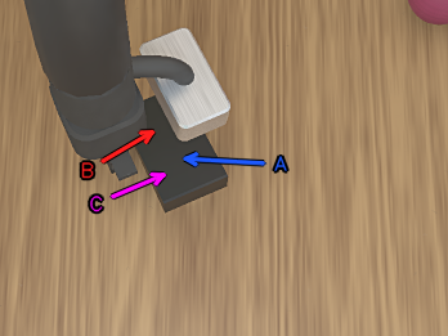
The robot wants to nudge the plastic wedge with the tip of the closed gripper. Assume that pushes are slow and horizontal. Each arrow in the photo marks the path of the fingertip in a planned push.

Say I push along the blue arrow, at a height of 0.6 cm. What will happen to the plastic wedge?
It slides along with almost no turn.
